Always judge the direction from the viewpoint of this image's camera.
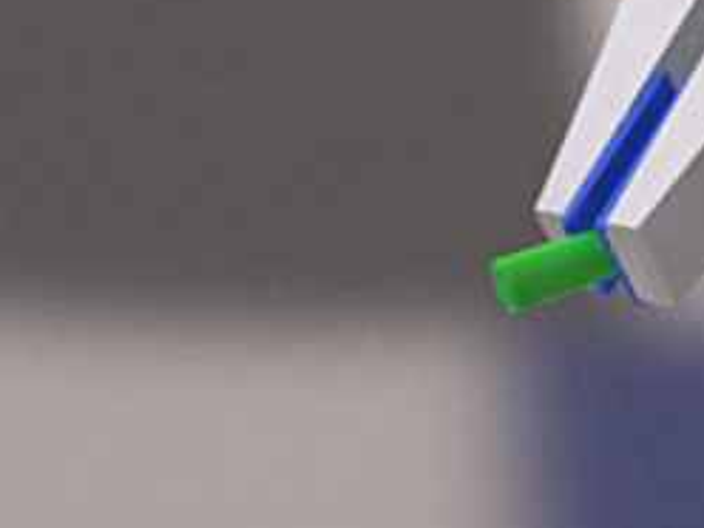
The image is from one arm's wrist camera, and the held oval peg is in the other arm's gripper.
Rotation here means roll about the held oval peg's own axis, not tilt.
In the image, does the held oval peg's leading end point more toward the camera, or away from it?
Toward

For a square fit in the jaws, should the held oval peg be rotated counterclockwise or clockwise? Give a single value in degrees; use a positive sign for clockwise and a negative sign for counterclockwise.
29
